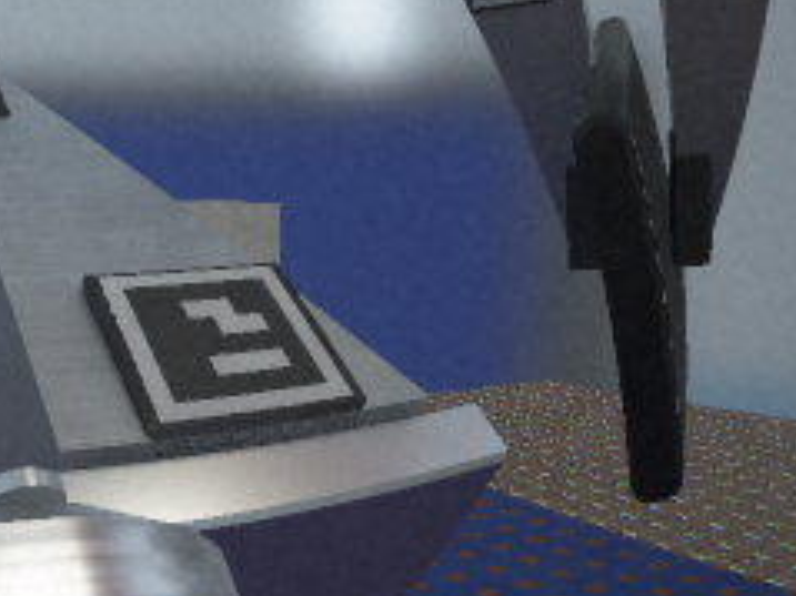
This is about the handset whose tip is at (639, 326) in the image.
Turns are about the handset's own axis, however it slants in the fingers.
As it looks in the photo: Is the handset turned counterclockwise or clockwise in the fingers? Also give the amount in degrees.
counterclockwise, 12°
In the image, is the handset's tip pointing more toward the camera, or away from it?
toward
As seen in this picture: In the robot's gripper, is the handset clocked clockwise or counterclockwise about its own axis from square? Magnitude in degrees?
counterclockwise, 12°
